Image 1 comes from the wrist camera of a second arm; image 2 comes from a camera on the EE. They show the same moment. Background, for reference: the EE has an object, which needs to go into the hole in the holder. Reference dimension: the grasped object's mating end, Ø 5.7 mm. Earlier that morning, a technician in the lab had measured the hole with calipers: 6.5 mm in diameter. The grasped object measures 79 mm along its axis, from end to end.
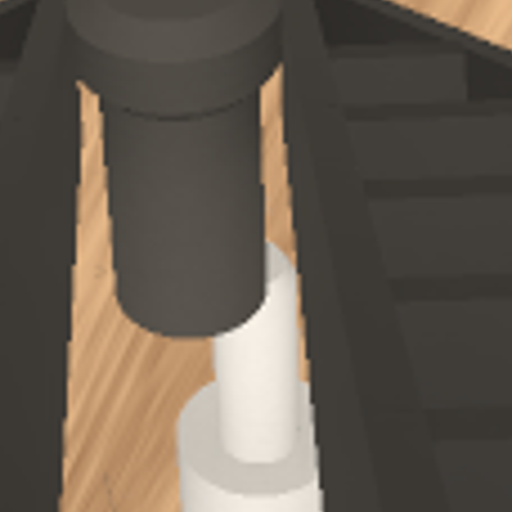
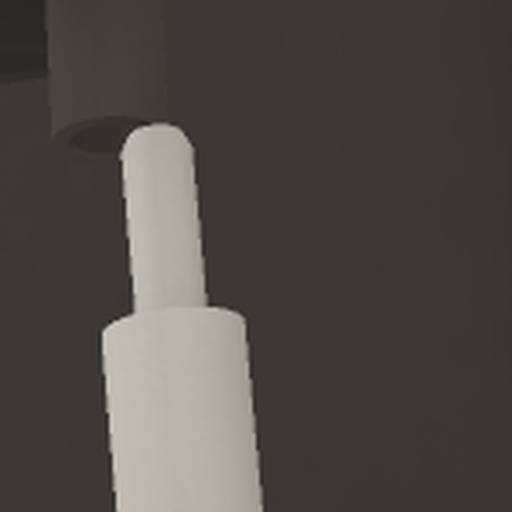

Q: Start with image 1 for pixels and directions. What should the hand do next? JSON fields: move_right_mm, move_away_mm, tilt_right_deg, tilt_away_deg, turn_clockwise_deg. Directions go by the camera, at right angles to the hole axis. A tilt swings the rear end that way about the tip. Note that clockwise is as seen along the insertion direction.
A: {"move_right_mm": -4.1, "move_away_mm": -3.9, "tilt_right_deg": 0, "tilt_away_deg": -2, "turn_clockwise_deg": 0}

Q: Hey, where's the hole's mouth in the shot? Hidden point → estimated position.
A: (191, 286)

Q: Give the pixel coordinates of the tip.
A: (252, 262)

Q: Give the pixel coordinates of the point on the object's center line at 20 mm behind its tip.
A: (260, 471)

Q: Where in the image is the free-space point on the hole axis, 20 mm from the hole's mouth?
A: (204, 507)

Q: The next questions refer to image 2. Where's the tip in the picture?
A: (155, 136)

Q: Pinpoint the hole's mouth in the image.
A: (110, 141)

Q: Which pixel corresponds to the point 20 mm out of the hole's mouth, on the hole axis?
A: (121, 375)

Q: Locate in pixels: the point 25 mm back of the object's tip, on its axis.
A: (182, 439)

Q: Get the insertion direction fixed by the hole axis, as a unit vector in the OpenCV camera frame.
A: [-0.05, -1.00, 0.08]

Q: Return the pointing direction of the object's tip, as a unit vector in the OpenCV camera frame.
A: [-0.09, -0.99, 0.08]

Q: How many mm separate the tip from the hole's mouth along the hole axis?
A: 1.6 mm

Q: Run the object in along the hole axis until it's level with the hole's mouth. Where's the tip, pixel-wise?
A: (154, 117)

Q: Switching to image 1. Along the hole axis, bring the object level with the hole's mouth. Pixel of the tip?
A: (251, 243)
